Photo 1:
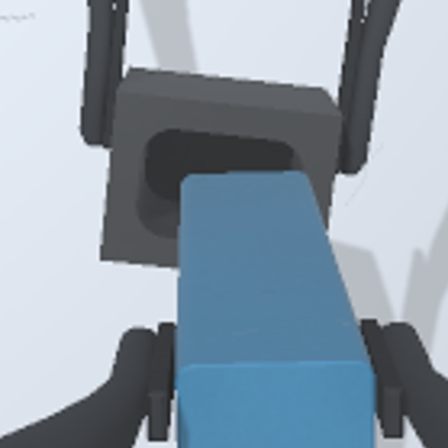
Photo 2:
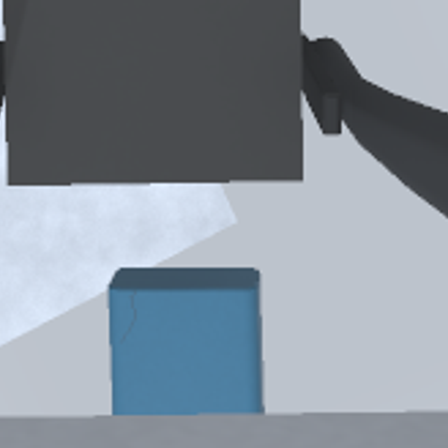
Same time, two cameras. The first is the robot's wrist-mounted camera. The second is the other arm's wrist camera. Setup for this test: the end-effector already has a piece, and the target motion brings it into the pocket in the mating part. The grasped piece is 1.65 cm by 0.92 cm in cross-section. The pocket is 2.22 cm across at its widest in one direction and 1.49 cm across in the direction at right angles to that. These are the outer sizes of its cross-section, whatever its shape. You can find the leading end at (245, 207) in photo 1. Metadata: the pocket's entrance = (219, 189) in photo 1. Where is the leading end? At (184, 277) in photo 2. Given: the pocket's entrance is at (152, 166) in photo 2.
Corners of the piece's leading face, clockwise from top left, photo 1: (180, 174), (309, 170), (310, 240), (182, 244)
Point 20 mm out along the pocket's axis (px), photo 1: (220, 215)
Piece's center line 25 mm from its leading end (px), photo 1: (252, 253)
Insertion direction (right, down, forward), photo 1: [0.04, -0.22, 0.97]
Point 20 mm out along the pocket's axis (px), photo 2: (156, 344)
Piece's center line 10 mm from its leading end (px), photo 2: (187, 365)
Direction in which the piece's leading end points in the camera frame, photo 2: [-0.04, -1.00, -0.07]
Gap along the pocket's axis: 12 mm
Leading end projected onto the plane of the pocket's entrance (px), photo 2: (182, 166)
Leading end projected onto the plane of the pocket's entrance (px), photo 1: (244, 191)
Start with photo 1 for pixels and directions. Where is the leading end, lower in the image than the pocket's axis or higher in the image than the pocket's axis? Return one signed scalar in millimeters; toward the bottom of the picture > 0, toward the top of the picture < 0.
0
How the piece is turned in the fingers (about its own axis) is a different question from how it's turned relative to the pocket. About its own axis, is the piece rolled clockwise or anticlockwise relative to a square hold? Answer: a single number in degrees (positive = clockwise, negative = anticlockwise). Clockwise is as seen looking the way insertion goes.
0
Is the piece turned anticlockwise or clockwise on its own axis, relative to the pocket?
Anticlockwise
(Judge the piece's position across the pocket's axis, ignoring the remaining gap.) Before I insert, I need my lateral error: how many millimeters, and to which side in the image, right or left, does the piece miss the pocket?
3 mm, right
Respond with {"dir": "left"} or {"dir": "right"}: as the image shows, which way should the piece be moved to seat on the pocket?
{"dir": "left"}
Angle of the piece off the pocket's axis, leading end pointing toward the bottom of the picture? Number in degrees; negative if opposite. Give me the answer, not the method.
-2
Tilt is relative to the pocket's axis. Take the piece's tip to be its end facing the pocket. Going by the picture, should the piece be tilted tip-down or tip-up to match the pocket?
tip-down
